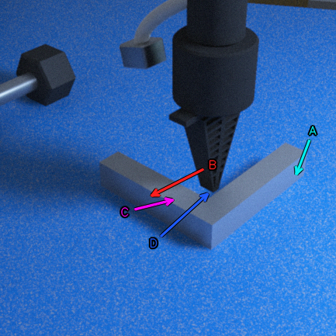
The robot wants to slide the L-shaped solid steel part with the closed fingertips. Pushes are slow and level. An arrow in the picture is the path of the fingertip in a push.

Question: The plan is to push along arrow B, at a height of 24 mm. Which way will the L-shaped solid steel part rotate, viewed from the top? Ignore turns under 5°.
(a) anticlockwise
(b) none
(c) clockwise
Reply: a
